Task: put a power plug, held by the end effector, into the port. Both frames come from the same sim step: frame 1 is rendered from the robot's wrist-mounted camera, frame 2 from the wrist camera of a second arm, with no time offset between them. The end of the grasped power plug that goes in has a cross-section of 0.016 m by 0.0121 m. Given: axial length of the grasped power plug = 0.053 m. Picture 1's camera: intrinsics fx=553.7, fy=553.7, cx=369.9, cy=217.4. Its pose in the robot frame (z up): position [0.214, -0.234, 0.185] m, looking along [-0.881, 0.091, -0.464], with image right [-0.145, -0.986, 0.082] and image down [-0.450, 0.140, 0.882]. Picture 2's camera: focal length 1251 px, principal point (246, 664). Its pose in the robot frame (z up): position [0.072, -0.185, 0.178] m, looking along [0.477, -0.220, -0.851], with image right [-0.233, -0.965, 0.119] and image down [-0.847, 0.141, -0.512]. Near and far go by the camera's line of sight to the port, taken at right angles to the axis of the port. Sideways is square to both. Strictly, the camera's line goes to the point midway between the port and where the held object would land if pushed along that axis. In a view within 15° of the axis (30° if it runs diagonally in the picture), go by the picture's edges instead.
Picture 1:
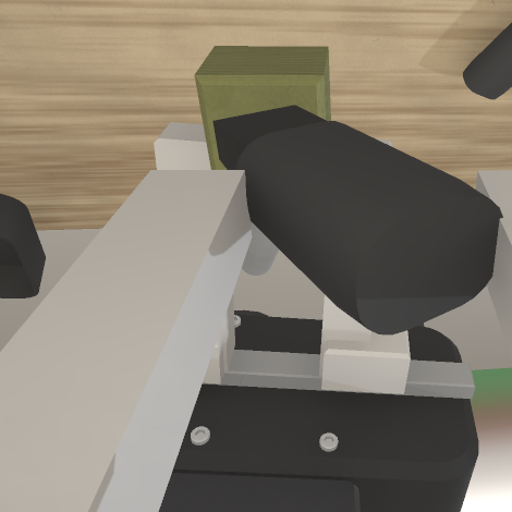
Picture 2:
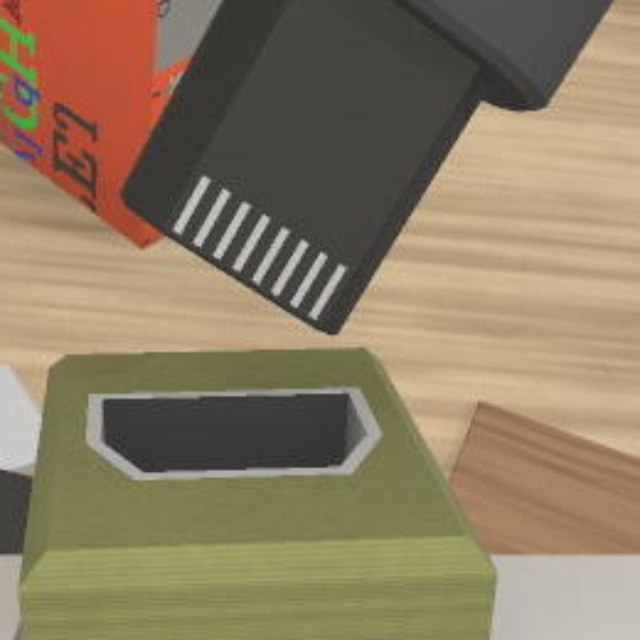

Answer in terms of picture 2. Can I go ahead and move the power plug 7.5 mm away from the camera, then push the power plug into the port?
Not yet. That move goes the wrong way. Tilt the power plug's rear end 31.1° left and 11.5° towards the camera, pivoting on its tip. Move the power plug 7.5 mm towards the camera. Then guide it straight in.
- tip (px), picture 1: (258, 143)
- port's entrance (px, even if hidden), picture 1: (266, 158)
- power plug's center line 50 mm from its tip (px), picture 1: (421, 256)
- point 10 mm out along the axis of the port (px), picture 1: (259, 183)
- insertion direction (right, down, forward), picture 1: [-0.01, -0.57, 0.82]
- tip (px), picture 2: (229, 270)
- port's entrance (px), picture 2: (233, 430)
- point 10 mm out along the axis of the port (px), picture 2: (233, 267)
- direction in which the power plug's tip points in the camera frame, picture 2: [-0.52, 0.80, 0.29]
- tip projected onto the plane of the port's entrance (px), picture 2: (230, 389)
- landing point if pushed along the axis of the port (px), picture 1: (264, 125)

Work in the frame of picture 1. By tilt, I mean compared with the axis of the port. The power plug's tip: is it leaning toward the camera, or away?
away

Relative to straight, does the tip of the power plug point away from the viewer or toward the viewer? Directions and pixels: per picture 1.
away

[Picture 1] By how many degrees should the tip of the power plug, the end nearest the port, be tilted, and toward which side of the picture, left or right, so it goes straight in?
26.7° to the right

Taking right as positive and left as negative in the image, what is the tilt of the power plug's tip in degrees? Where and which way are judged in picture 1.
-26.7°
